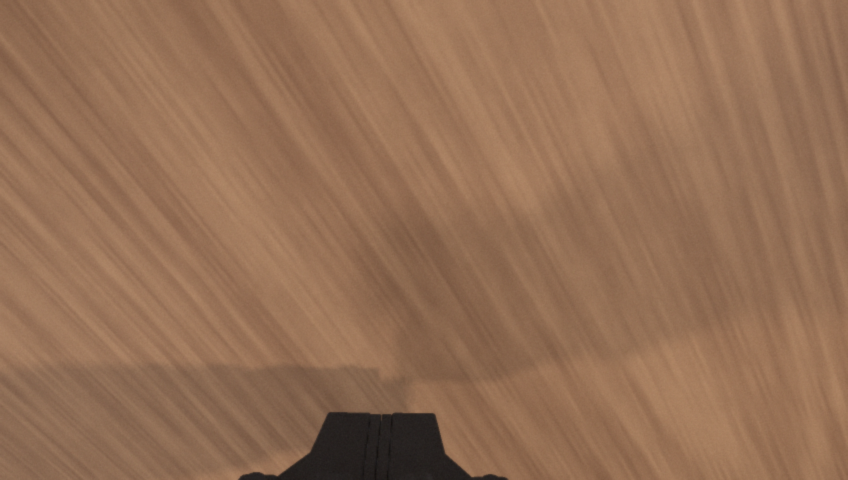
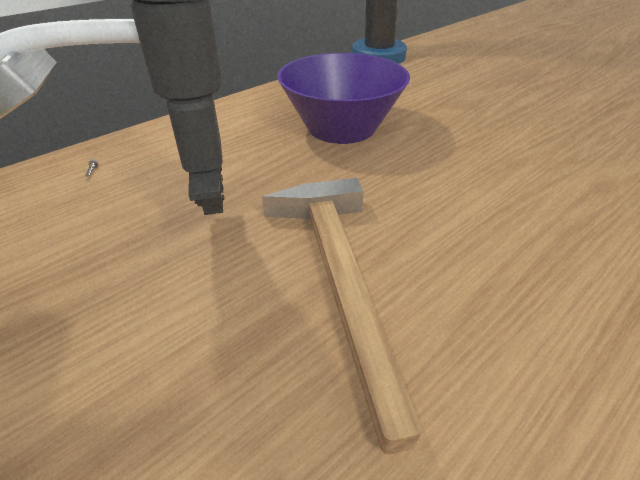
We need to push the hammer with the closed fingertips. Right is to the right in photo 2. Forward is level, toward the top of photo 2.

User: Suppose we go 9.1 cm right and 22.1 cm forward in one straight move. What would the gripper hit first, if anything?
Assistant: The bowl
